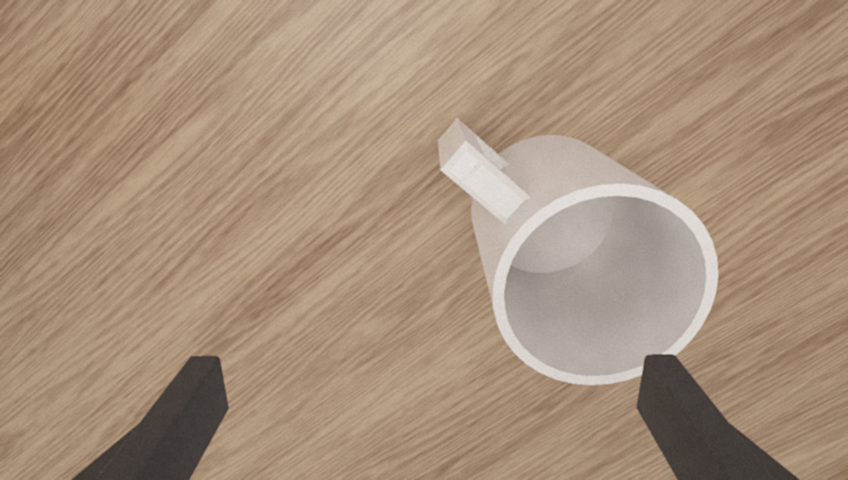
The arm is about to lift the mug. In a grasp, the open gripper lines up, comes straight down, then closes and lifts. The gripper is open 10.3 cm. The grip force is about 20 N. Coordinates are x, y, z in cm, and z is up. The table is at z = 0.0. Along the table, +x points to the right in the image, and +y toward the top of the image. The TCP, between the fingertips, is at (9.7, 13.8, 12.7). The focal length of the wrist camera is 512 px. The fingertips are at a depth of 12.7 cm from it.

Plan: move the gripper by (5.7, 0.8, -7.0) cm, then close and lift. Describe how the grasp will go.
It's held firmly, and lifts cleanly.

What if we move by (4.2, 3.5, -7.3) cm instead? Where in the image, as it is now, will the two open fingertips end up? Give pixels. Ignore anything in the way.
(403, 177) and (693, 175)

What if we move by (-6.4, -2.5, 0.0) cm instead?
(0, 460) and (382, 460)
